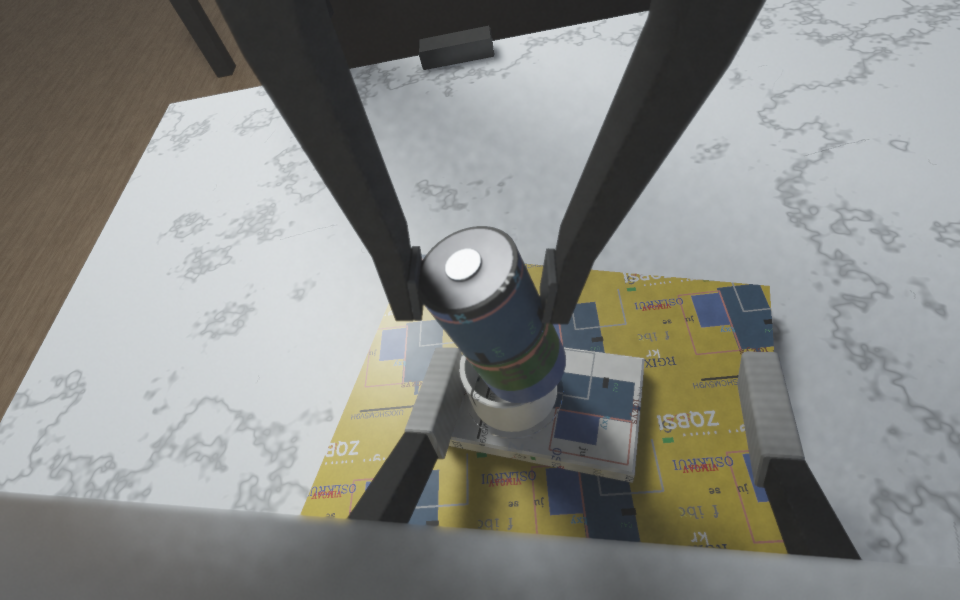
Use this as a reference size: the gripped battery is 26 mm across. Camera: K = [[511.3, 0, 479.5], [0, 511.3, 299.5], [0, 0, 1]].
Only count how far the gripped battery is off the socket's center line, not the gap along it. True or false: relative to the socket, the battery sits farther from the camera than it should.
False
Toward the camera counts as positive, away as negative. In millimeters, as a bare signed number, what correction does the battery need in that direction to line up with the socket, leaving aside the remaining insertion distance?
-3.8
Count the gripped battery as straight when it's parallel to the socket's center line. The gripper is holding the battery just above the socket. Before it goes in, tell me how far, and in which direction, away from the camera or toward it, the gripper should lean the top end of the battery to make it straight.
2 degrees, toward the camera
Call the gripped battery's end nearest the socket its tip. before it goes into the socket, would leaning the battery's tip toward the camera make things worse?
yes
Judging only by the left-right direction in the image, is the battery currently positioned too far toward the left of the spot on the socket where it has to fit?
No
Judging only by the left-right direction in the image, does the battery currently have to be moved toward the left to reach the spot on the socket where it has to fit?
Yes
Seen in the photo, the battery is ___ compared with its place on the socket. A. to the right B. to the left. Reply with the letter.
A
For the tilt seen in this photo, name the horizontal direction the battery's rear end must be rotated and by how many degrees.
Right, 11°
